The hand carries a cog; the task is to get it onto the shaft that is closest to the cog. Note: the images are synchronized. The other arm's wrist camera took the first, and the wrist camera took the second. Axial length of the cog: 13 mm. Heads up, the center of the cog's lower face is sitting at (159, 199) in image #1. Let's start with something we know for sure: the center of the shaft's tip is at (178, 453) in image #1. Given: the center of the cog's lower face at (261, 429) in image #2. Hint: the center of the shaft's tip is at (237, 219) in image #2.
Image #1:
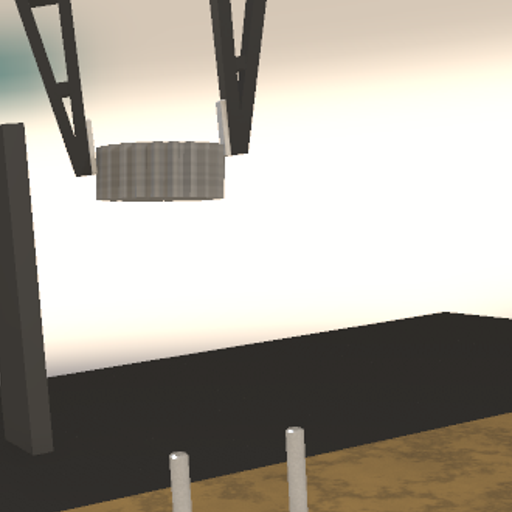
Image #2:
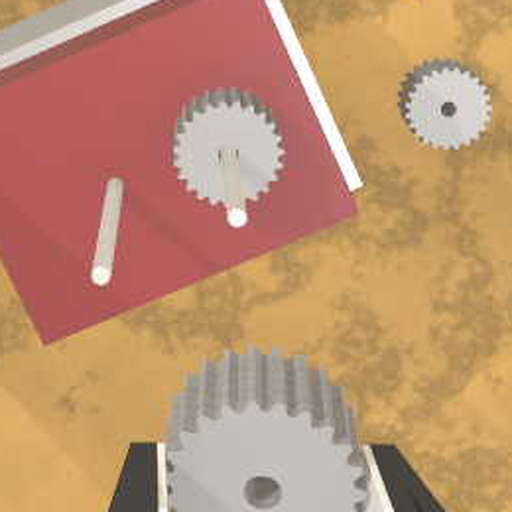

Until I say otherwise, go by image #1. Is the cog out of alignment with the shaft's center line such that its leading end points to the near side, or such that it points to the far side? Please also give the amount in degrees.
3° to the near side
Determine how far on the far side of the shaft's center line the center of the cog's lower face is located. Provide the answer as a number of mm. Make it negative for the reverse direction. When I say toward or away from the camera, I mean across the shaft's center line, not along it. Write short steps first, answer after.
Image #1: leading end at (159, 199), shaft at (178, 453)
Image #2: leading end at (261, 429), shaft at (237, 219)
Let g be the gap along the axis, d the offset away from image #1's camera, and s the offset to the right in image #1
s ≈ -0.3 mm
In image #1 it looks 66.4 mm out along the axis: 0.96 g + 0.27 d = 66.4
In image #2 it looks 35.1 mm out along the axis: 0.46 g + 0.86 d - 0.22 s = 35.1
Solving: g = 67.9 mm, d = 4.4 mm
So: 4.4
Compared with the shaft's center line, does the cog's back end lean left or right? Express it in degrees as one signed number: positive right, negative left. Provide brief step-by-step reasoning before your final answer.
Leading end at (159, 199)
10 mm back along its center line: (160, 160)
If it were straight, that would be at (157, 160)
The difference has a component of 3.0 px right
At about 3.87 px/mm, that's 3.0 / 3.87 = 0.8 mm
Its back end leans asin(0.8 / 10) = 5° that way, so its leading end points left
So: 5
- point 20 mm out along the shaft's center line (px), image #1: (173, 380)
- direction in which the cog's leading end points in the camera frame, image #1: [0.01, 0.99, 0.11]
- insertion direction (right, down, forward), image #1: [0.09, 0.98, 0.15]
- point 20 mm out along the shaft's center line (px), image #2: (243, 260)
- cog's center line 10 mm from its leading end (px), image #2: (262, 475)
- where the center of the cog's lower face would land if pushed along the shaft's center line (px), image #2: (236, 237)
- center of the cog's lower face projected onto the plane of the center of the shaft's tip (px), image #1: (177, 448)
